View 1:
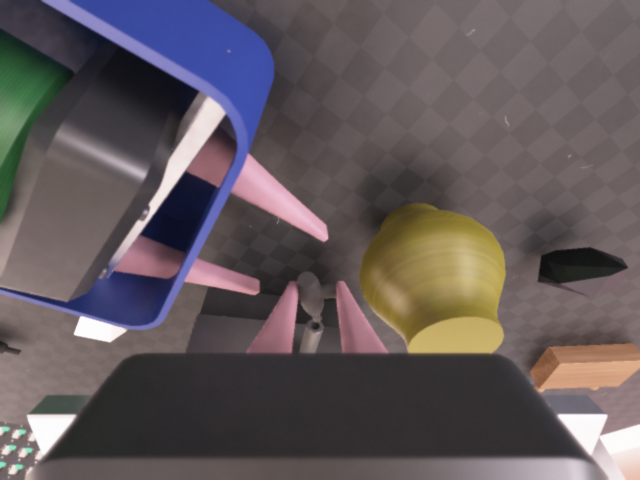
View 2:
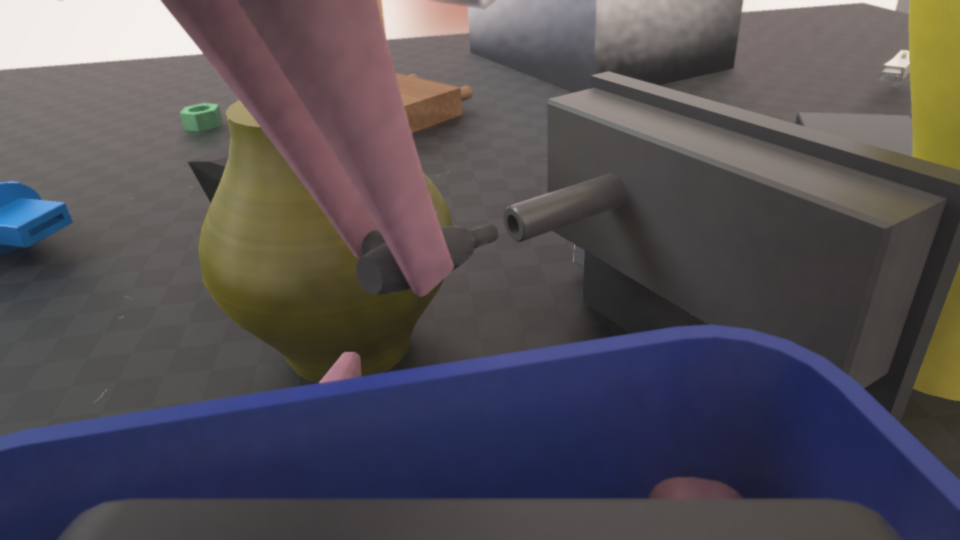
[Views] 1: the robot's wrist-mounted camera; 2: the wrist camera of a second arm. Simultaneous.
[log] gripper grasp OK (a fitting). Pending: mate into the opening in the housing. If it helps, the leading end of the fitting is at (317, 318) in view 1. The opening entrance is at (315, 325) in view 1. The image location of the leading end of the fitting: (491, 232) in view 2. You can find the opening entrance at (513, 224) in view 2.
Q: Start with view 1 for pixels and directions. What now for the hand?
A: Tilt the fitting's rear end 14 degrees right and 14 degrees to the far side, pivoting on its leading end. Then guide it straight in.
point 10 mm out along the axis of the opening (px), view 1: (319, 312)
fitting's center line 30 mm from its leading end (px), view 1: (307, 284)
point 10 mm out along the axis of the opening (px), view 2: (473, 238)
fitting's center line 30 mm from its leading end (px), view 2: (384, 270)
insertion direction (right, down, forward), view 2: [0.85, -0.31, 0.44]
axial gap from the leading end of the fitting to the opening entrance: 5.5 mm
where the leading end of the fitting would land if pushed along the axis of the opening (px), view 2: (513, 225)
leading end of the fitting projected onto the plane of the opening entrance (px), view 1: (315, 325)
